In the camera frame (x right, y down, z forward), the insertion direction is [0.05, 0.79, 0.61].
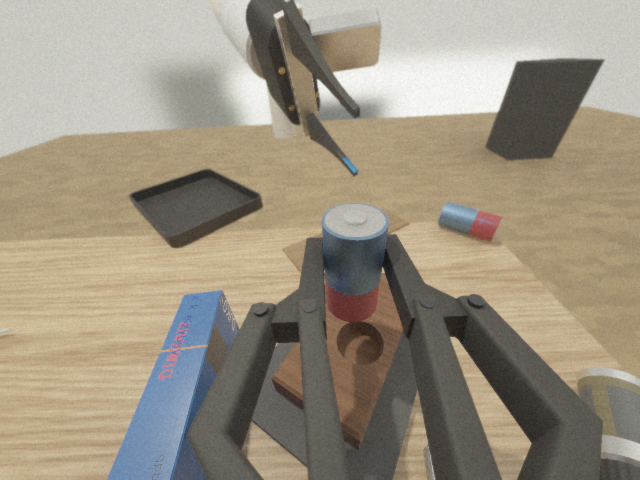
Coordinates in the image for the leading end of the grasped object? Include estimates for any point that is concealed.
(351, 300)
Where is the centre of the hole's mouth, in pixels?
(359, 341)
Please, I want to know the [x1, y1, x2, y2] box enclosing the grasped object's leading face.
[326, 281, 376, 322]
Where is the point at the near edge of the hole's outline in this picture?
(358, 364)
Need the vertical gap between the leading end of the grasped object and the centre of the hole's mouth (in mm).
30.6 mm
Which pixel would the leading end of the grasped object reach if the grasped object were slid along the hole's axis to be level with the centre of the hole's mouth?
(349, 333)
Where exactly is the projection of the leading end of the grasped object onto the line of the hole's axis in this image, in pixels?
(363, 308)
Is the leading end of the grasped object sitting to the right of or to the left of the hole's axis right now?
left
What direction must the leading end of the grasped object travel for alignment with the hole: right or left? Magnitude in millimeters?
right, 6.2 mm
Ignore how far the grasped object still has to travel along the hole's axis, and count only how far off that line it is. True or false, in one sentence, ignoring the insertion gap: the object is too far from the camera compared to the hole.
True, it is too far from the camera.
